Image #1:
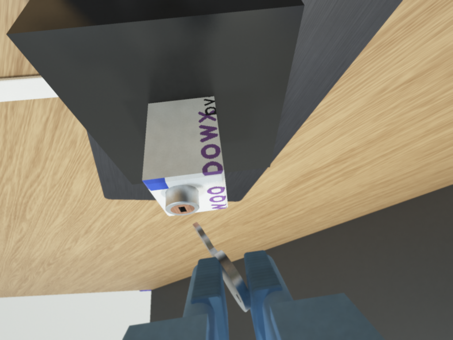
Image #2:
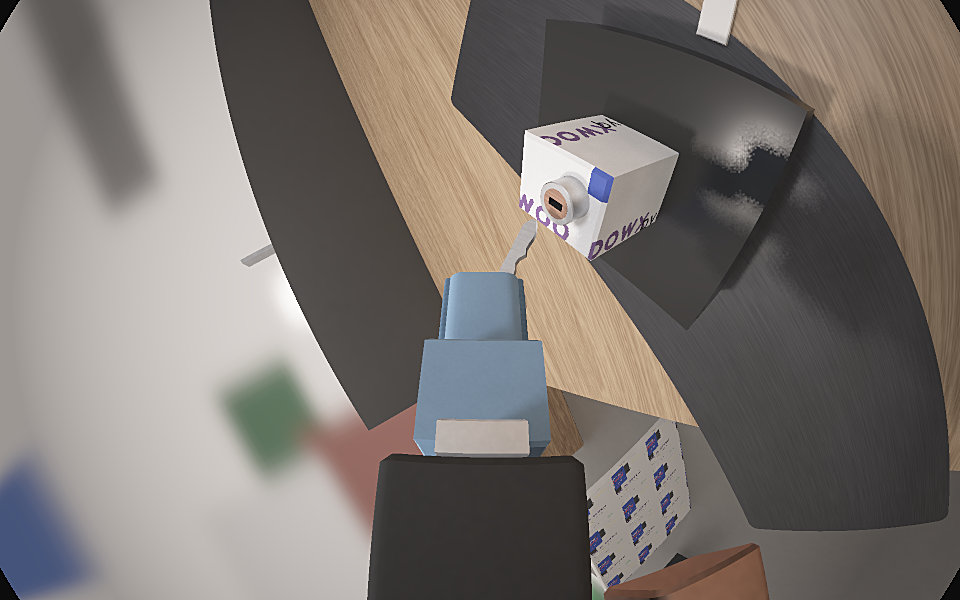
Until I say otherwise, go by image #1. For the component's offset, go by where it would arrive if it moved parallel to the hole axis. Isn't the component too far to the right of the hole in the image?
Yes
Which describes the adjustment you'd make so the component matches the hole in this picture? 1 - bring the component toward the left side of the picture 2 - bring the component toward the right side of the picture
1
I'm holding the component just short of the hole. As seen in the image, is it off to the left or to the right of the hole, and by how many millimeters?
To the right, 6 mm
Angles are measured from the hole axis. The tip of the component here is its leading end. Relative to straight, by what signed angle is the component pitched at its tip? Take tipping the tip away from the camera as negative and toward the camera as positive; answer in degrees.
-28°
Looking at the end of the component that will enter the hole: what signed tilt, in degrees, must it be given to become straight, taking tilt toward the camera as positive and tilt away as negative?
28°
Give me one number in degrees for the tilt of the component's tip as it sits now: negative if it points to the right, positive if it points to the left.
+21°
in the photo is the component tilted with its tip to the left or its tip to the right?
left
